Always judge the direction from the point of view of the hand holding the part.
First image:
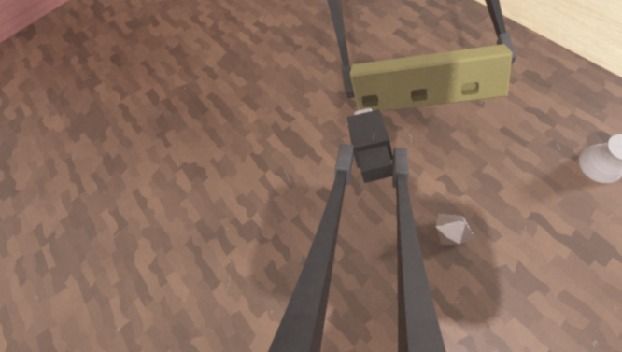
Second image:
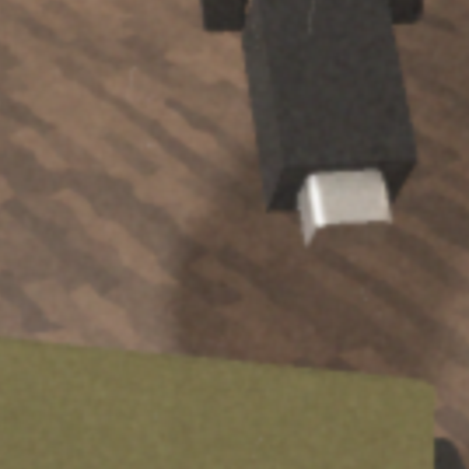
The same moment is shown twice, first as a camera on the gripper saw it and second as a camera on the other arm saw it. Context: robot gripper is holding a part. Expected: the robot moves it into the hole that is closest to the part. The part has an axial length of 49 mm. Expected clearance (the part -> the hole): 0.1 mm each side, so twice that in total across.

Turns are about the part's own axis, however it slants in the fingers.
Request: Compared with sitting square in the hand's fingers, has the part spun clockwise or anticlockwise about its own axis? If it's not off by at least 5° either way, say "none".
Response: Anticlockwise
